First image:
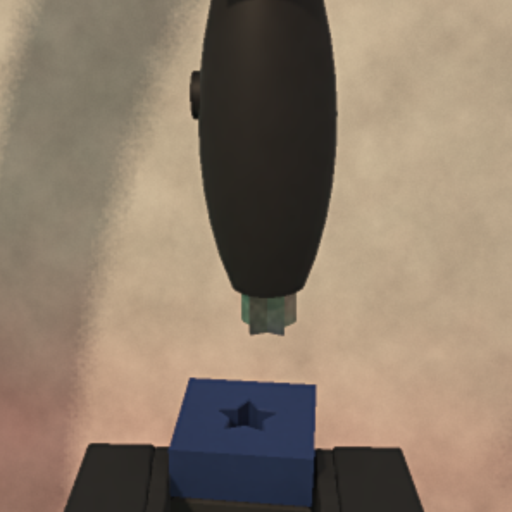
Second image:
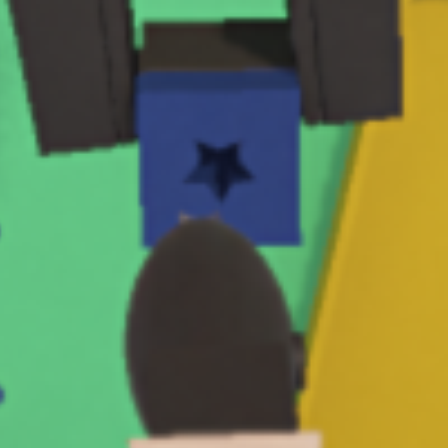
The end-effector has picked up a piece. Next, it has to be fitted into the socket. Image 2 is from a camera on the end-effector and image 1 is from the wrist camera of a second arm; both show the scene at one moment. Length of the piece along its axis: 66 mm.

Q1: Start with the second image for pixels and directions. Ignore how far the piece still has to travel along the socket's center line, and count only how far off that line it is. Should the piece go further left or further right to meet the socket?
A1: right
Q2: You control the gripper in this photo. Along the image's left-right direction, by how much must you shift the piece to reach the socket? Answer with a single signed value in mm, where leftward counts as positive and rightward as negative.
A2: -2.0 mm
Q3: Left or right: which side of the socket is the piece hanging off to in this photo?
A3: left
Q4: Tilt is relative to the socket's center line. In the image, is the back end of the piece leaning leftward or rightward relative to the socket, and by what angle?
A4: Rightward, 2°
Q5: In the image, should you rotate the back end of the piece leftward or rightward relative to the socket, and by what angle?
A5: Leftward, 2°
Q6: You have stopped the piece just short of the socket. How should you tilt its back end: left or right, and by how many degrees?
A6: Left, 2°
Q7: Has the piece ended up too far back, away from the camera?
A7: Yes
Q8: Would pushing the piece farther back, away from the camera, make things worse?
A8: Yes
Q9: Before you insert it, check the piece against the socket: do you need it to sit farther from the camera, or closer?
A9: Closer
